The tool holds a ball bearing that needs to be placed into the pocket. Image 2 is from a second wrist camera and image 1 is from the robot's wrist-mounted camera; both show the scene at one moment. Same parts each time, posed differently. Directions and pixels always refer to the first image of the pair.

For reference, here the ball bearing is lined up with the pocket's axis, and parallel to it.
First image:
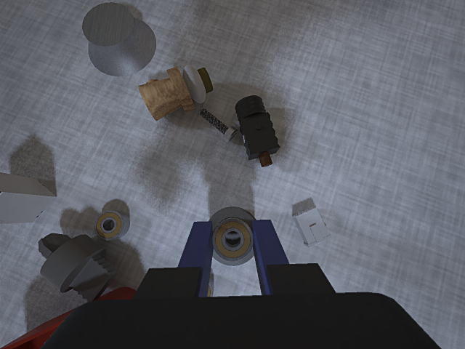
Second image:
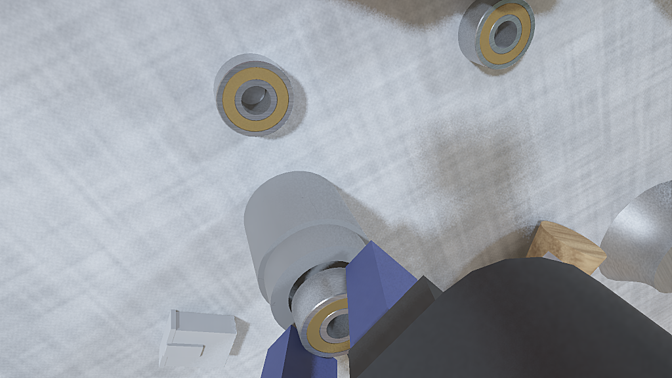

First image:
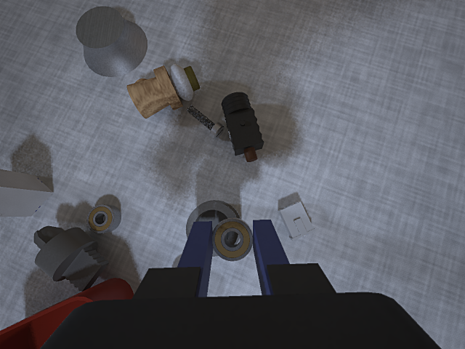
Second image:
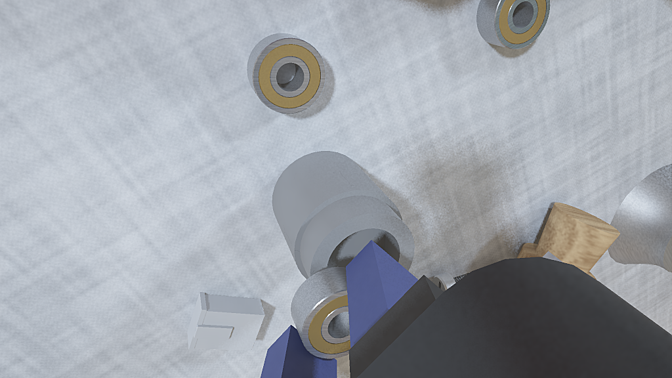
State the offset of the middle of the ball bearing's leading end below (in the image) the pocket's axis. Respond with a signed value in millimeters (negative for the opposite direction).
5.0
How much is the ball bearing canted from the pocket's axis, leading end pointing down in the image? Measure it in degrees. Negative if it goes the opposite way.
0
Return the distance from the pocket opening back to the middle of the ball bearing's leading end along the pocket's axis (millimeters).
6.3

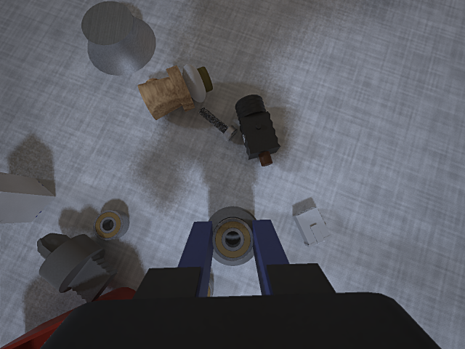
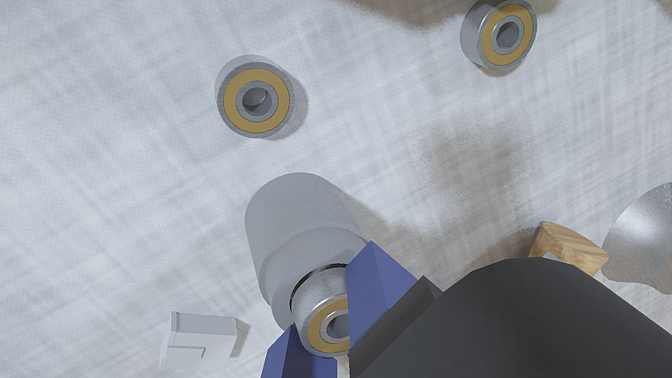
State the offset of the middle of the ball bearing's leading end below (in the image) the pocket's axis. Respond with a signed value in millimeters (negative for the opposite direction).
0.2
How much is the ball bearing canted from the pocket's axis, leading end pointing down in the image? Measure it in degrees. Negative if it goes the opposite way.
0
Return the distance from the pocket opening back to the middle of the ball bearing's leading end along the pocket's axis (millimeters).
1.8

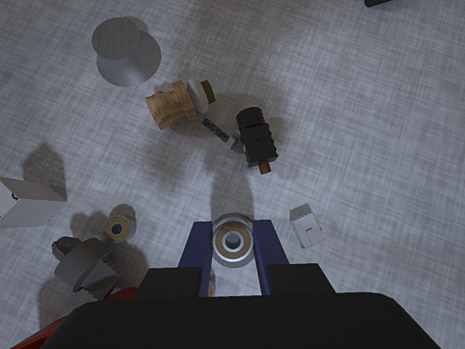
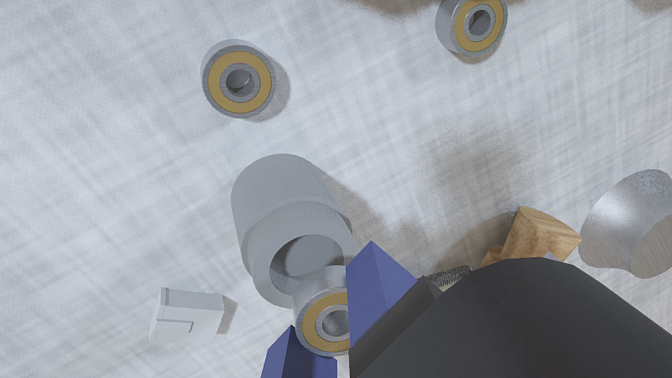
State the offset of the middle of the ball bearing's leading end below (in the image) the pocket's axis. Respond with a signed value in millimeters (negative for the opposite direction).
-5.1
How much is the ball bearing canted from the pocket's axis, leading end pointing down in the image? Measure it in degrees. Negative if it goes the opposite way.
-10
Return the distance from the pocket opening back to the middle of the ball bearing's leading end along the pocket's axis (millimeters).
14.7

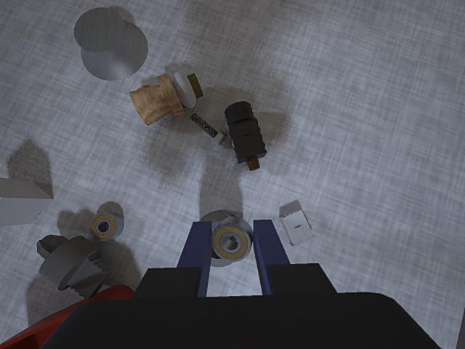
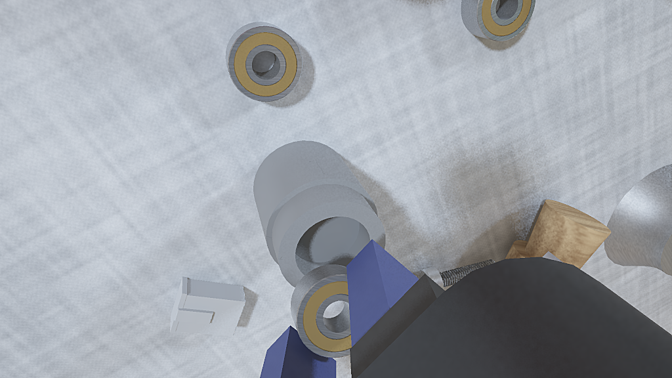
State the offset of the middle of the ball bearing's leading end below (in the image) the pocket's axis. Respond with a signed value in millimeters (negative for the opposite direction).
-4.9
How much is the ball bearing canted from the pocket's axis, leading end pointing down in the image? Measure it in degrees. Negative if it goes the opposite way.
-16
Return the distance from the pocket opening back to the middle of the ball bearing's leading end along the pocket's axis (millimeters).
11.9

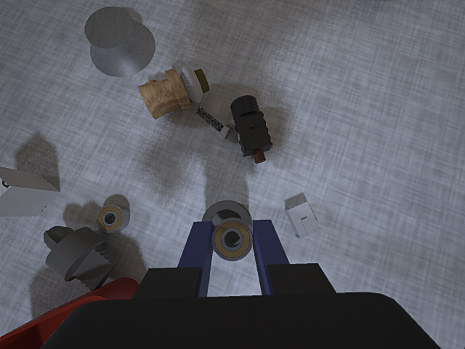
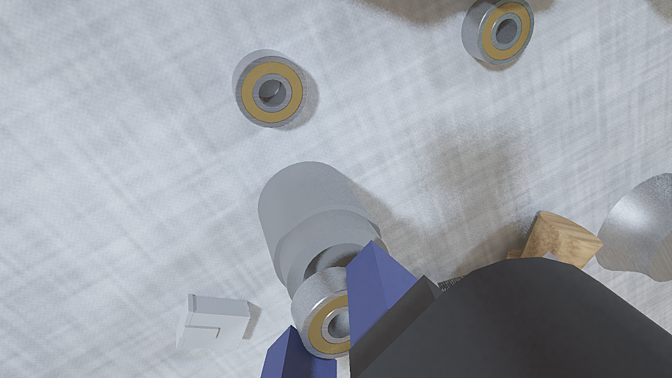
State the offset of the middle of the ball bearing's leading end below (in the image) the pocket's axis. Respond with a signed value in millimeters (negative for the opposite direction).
5.3
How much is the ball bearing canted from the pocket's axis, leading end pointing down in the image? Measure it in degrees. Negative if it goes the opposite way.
-1
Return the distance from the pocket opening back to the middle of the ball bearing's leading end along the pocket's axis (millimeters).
11.6
